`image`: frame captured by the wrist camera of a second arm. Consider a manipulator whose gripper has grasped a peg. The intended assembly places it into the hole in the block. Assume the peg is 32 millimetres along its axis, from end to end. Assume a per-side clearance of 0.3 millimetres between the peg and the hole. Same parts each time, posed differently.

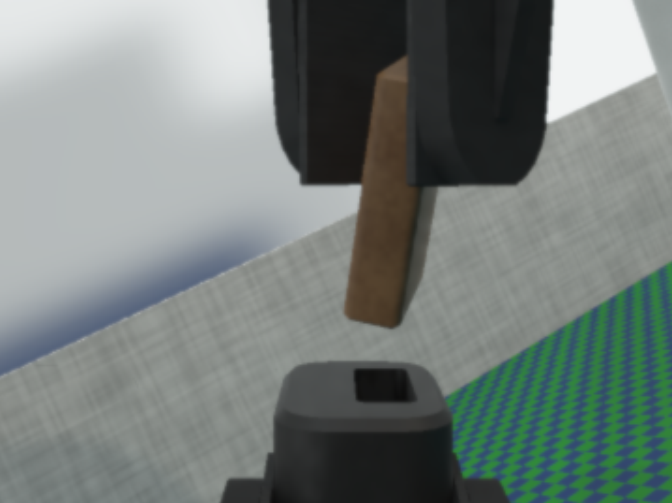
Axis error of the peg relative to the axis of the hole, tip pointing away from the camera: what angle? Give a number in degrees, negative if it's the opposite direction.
16
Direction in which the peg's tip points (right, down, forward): [-0.13, 0.94, 0.32]

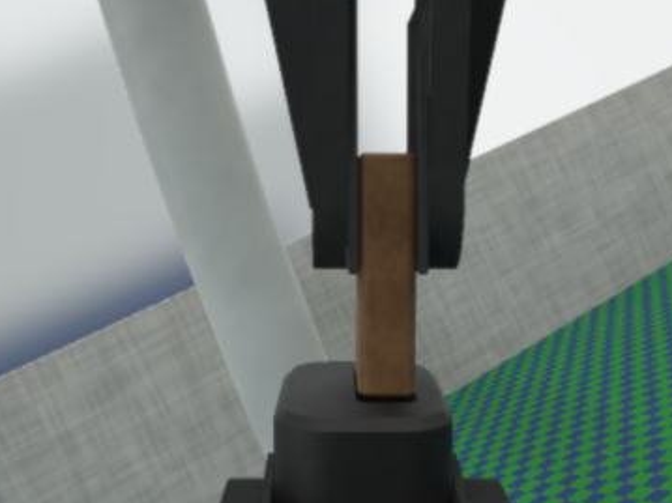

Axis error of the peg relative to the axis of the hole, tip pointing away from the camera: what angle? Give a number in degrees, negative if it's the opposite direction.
0
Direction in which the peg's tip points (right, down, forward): [0.00, 1.00, 0.05]

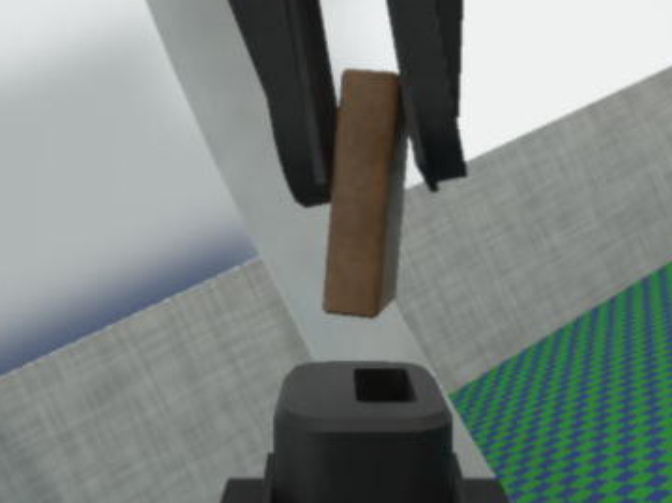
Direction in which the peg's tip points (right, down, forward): [-0.08, 1.00, 0.05]

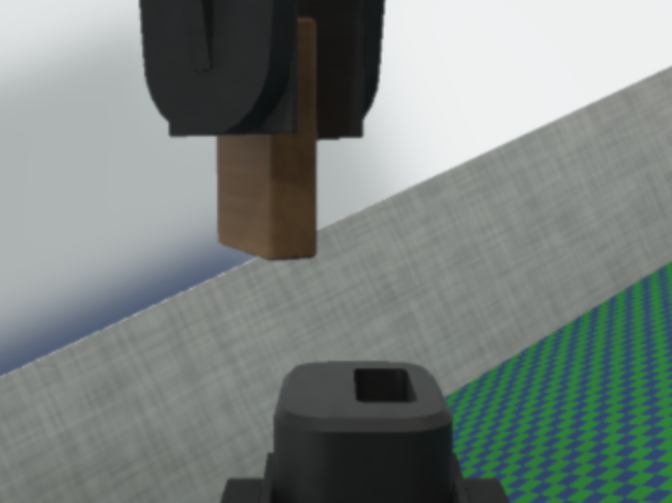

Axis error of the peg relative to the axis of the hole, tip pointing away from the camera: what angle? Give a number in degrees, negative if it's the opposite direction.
3
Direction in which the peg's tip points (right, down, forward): [0.00, 0.99, 0.11]

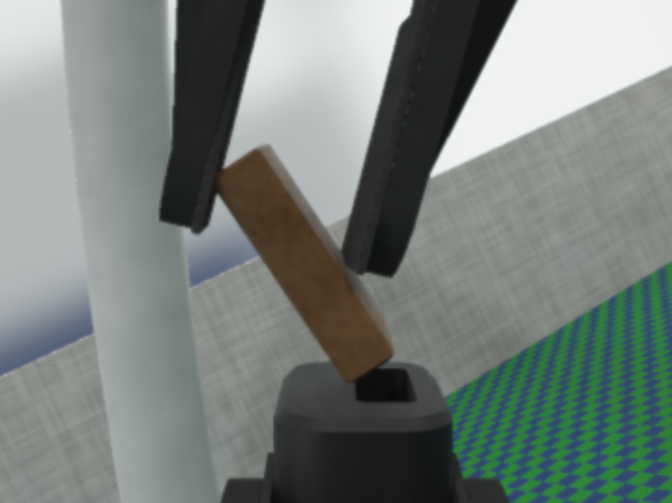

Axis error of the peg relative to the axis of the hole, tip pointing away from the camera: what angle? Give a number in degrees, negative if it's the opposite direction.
6
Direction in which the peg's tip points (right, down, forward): [0.55, 0.83, 0.10]

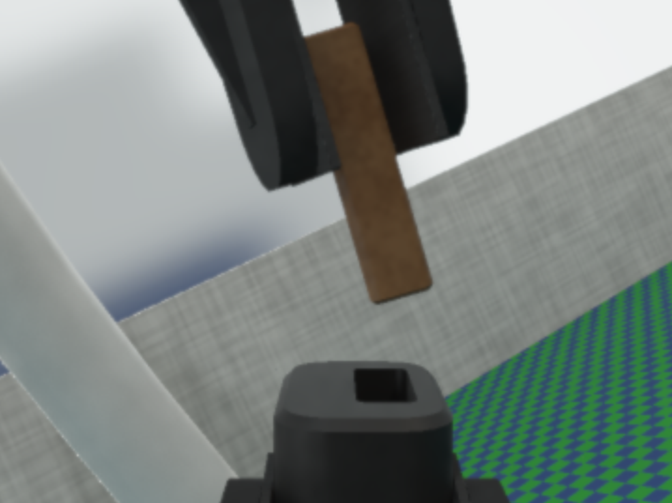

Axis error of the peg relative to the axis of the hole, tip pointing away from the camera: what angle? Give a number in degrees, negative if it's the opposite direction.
0
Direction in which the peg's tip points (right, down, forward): [0.28, 0.96, 0.03]

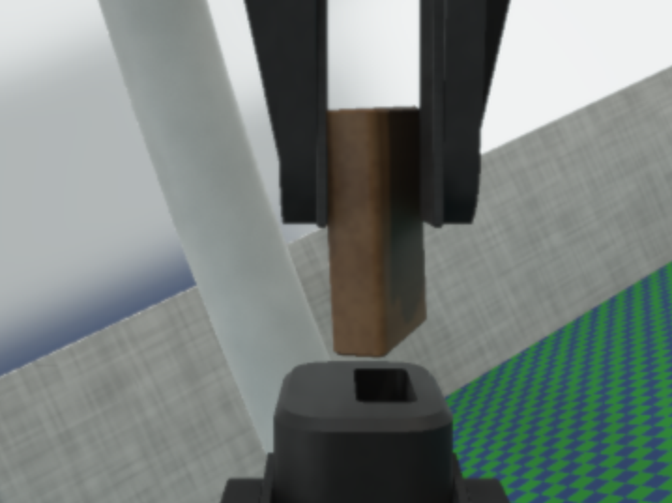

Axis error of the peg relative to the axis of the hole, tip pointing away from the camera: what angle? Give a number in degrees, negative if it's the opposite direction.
5
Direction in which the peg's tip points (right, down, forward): [0.05, 0.99, 0.13]

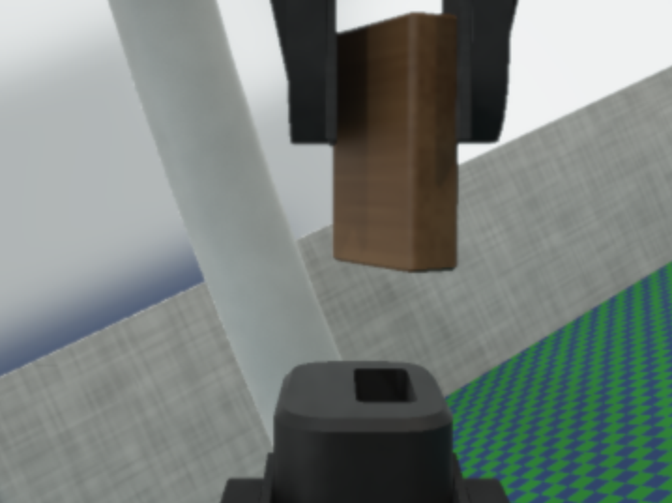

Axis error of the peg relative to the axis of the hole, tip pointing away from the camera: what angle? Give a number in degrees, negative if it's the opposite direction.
0
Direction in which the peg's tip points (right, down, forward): [0.00, 1.00, 0.05]
